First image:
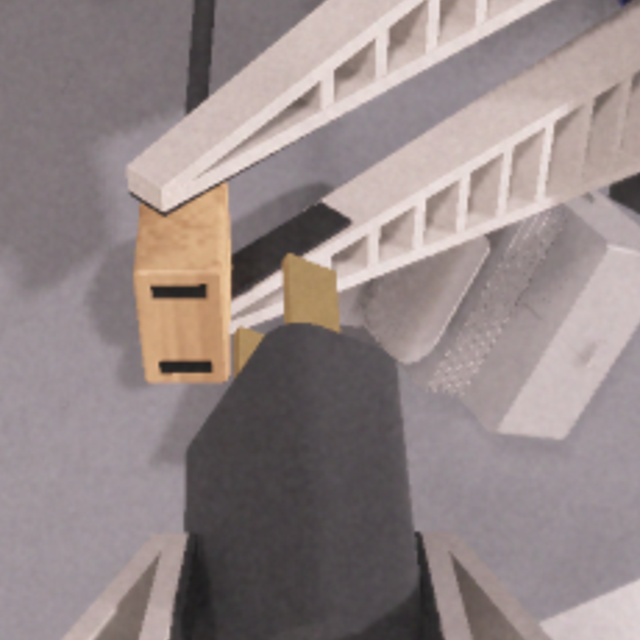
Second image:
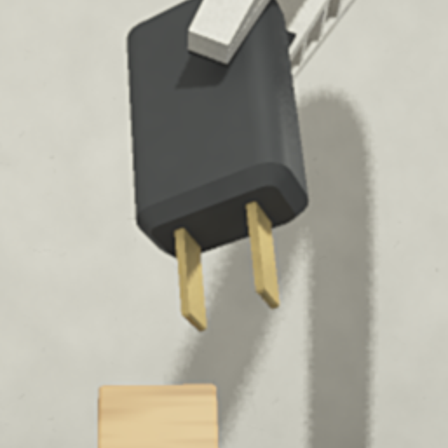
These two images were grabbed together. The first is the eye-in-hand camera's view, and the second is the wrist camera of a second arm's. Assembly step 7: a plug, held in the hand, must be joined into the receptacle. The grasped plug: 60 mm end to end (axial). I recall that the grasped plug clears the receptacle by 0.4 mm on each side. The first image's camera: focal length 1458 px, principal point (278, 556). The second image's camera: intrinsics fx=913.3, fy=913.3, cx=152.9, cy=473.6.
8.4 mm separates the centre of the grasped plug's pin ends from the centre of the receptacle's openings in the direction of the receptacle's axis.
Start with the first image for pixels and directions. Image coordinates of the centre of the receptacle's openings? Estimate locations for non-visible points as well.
(182, 330)
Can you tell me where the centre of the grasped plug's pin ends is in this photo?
(283, 300)
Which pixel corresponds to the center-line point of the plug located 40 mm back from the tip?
(294, 566)
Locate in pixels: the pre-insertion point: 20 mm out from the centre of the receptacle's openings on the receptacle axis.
(176, 440)
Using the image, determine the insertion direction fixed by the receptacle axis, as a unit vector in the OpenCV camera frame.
[0.00, -0.76, 0.65]
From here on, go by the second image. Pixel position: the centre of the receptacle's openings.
(157, 399)
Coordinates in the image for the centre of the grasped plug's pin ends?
(230, 312)
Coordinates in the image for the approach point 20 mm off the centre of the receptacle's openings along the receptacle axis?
(156, 296)
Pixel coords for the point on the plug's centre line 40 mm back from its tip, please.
(212, 109)
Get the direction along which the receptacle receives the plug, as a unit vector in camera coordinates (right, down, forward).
[0.01, 0.93, -0.37]
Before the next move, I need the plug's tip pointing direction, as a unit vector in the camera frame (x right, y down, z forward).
[0.05, 0.94, -0.35]
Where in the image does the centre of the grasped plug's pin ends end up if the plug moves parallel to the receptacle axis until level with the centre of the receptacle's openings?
(232, 360)
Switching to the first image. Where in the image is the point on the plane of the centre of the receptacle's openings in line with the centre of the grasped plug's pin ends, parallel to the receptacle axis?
(283, 256)
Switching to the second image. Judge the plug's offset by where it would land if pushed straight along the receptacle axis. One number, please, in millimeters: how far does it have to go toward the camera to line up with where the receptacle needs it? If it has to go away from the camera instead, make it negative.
-13 mm
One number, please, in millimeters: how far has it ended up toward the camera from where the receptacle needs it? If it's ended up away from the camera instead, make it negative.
+13 mm
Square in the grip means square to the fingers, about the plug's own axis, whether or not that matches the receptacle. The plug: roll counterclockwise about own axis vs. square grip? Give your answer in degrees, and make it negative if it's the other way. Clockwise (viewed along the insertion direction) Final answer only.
-28
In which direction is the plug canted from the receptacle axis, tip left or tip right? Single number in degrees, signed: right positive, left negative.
2
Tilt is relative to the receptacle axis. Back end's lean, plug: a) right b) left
b
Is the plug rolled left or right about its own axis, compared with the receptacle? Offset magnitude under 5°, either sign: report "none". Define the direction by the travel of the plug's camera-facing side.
left
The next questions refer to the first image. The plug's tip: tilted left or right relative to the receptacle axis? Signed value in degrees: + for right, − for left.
-1
